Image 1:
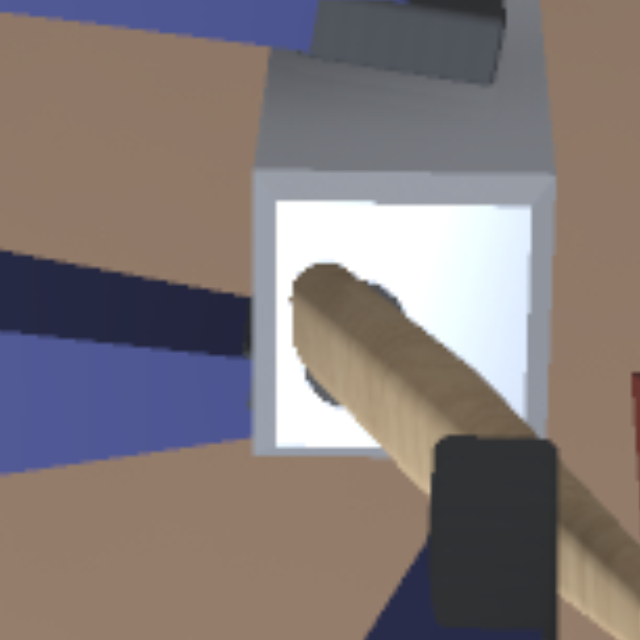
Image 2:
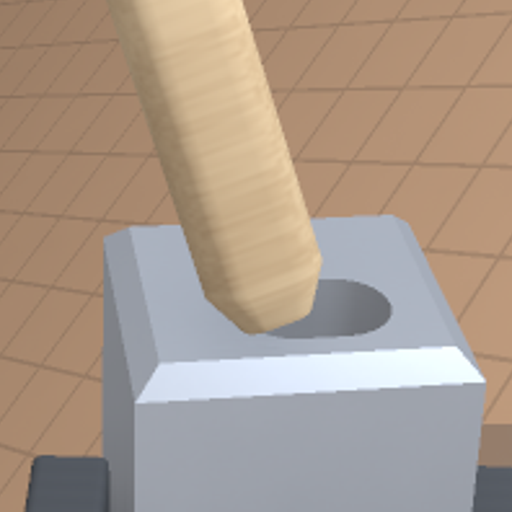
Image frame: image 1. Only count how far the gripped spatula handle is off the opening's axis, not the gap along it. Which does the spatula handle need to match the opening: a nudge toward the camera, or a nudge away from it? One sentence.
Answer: It needs a nudge away from the camera.
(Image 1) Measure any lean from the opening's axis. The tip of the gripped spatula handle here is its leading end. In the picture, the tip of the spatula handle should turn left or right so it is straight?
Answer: right
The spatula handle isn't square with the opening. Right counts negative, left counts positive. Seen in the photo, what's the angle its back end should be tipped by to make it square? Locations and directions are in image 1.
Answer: 10°
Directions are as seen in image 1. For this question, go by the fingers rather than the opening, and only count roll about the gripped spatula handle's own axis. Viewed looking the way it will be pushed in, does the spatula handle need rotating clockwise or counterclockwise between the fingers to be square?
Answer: clockwise
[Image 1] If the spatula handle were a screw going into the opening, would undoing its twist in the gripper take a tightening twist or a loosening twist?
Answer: It would take a tightening twist of 7 degrees.
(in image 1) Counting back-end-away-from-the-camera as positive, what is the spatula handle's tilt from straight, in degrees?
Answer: -18 degrees
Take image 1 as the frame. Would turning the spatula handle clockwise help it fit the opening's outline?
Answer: Yes.
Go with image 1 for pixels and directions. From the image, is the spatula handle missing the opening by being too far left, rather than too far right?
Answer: Yes
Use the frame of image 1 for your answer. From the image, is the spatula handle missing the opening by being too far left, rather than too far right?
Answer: Yes
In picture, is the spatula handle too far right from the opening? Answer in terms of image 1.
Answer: No
